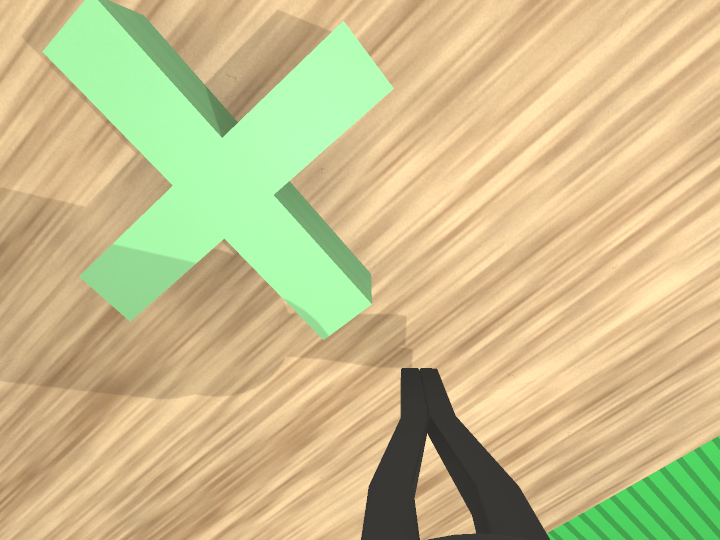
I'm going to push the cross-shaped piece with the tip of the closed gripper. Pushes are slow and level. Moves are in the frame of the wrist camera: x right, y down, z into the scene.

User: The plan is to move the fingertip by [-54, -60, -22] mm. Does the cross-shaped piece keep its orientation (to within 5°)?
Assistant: Yes.
